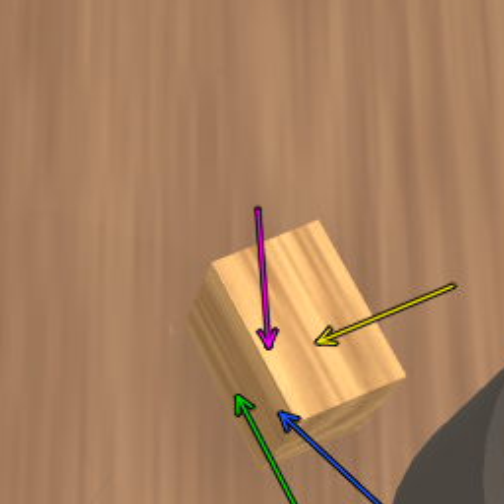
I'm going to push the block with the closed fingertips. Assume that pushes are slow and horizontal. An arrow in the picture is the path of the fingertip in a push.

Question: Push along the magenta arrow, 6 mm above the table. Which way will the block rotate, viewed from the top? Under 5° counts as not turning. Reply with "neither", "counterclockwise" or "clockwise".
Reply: neither
